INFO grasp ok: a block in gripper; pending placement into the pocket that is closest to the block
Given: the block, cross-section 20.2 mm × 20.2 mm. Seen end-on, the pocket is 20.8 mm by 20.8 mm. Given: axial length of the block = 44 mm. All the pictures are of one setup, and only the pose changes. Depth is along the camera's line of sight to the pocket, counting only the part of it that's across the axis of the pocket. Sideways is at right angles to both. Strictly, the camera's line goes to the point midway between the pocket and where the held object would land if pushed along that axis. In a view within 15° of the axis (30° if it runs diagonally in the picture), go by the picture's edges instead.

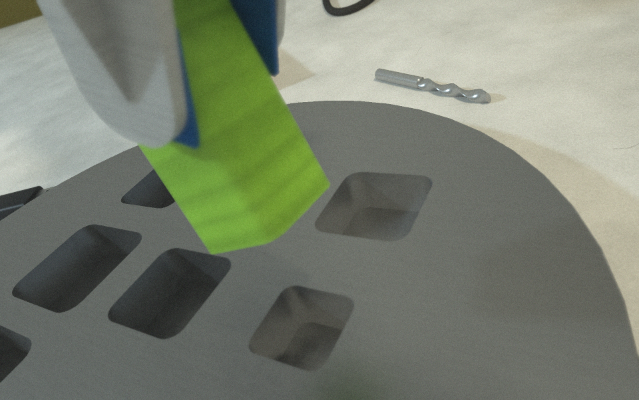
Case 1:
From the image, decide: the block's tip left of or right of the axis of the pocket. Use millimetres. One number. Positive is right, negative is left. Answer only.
3
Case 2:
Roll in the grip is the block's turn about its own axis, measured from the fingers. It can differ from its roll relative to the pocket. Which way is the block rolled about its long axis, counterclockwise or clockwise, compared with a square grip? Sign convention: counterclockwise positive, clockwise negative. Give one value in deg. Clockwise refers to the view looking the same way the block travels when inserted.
1

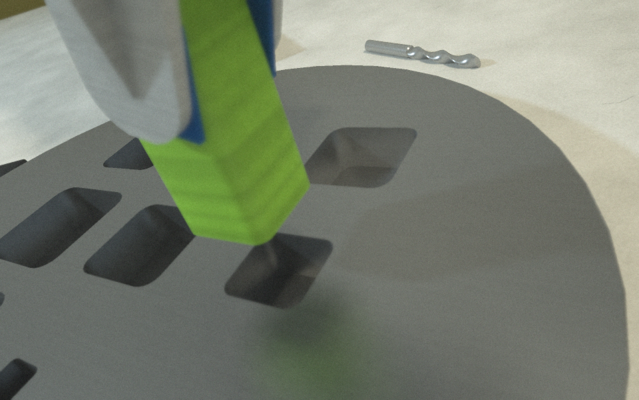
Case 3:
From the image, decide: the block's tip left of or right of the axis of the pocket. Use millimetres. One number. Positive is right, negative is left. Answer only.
0
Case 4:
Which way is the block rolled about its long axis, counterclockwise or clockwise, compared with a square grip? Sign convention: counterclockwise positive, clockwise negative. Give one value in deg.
0

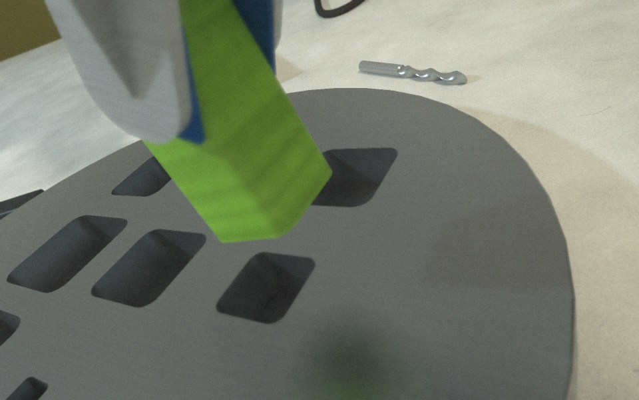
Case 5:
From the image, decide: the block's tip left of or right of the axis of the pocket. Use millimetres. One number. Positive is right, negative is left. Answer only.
10
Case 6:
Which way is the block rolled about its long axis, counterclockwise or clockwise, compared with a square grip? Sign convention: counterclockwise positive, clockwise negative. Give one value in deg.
0

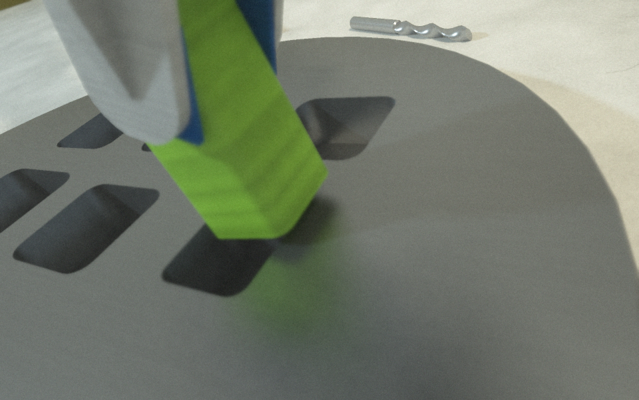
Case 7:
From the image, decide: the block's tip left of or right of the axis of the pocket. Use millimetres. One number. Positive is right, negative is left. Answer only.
12
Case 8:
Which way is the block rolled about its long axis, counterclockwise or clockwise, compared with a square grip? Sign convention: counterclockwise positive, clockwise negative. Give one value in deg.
0

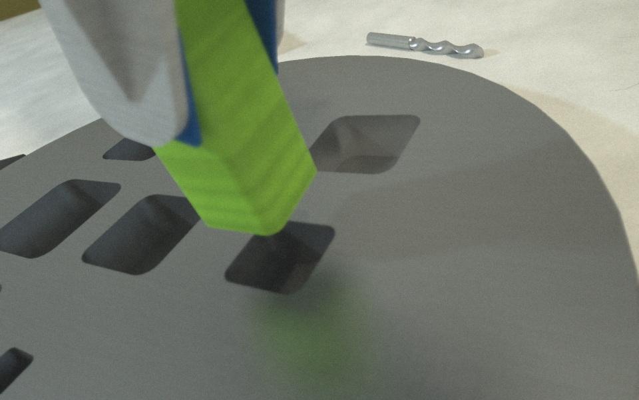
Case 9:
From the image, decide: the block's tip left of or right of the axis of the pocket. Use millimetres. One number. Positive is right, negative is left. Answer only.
1
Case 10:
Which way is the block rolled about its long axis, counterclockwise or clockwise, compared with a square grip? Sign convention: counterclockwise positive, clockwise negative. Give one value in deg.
0

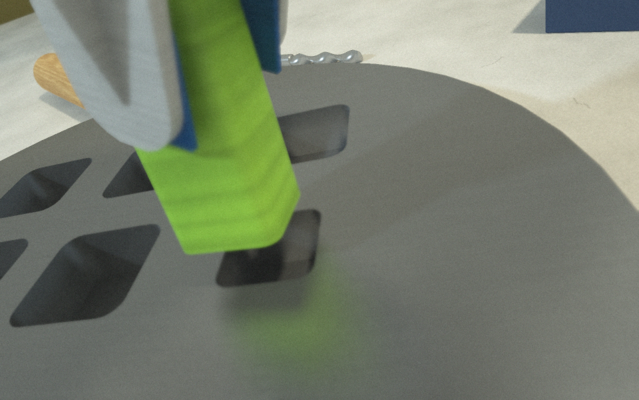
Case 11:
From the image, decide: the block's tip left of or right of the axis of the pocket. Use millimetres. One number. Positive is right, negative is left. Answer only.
-3
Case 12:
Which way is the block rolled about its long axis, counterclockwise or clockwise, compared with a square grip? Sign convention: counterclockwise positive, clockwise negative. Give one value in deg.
19

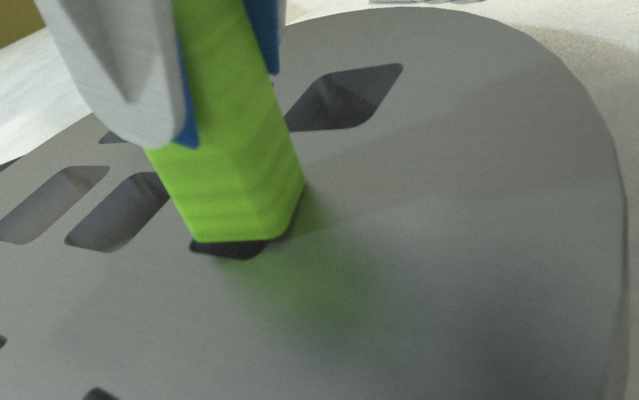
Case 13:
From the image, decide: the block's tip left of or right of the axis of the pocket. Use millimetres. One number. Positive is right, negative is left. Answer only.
2
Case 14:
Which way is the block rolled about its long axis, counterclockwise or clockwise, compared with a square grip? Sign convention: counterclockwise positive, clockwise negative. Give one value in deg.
14

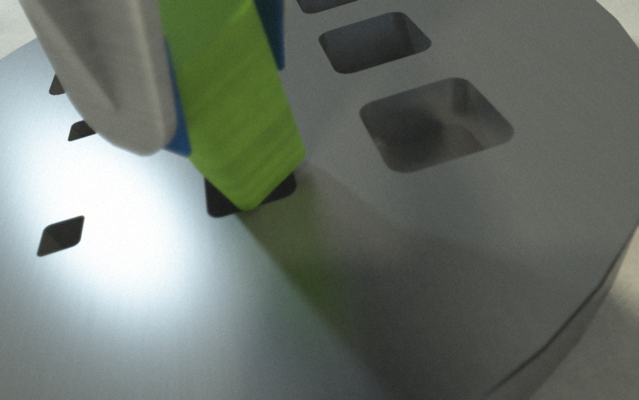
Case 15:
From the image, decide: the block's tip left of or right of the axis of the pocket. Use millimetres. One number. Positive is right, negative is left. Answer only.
2
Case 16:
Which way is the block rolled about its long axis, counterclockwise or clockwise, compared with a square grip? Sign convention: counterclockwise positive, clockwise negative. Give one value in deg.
-19
